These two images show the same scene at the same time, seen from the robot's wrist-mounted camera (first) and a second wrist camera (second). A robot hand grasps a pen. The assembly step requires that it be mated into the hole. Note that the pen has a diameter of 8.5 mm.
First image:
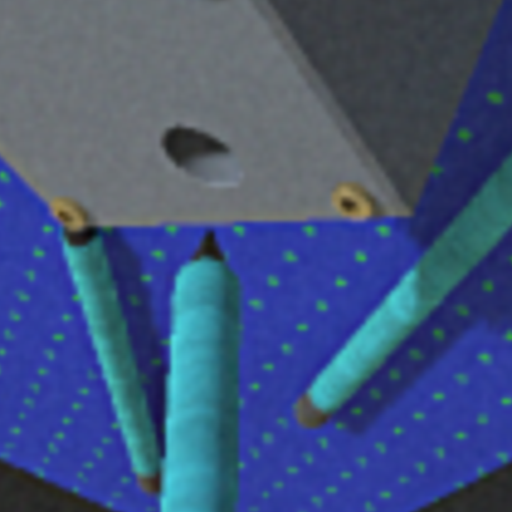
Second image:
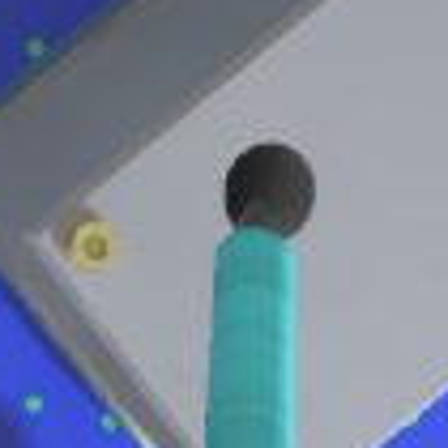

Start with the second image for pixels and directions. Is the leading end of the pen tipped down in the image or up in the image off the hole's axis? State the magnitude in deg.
32° up
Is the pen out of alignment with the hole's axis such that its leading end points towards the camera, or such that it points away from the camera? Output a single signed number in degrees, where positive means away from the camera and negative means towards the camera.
8
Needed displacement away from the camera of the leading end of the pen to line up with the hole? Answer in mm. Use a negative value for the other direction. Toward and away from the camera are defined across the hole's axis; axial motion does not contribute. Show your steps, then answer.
The second image: leading end at [257, 196], hole at [269, 193]
The first image: leading end at [209, 232], hole at [201, 158]
Let g be the gap along the axis, d the offset away from the second image's camera, and s the offset downward in the second image
s ≈ 0.9 mm
In the second image it looks -1.2 mm out along the axis: 0.38 g + 0.92 d = -1.2
In the first image it looks 7.6 mm out along the axis: 0.87 g - 0.09 d - 0.49 s = 7.6
Solving: g = 8.7 mm, d = -4.9 mm
=> 4.9
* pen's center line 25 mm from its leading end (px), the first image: [205, 355]
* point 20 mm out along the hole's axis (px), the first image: [142, 286]
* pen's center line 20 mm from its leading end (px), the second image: [252, 310]
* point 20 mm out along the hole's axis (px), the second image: [334, 224]
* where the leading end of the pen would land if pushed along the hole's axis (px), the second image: [230, 183]
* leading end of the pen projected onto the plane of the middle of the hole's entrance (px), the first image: [235, 176]
